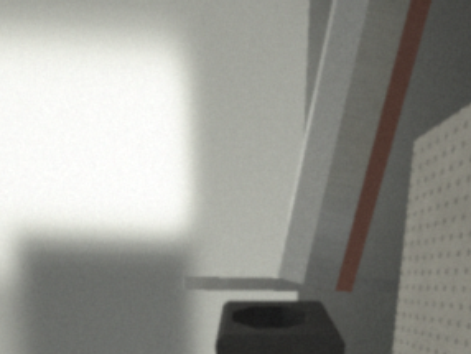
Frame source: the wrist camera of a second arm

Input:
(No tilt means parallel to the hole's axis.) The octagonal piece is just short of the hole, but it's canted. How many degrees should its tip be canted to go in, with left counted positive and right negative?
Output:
-10°
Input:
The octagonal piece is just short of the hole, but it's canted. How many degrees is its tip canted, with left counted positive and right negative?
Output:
+10°
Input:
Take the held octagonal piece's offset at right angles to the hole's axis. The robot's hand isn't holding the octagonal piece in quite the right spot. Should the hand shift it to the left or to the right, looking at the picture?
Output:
It should shift it to the left.
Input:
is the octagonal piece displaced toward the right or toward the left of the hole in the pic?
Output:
toward the right
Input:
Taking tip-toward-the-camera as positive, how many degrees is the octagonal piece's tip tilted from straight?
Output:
8 degrees
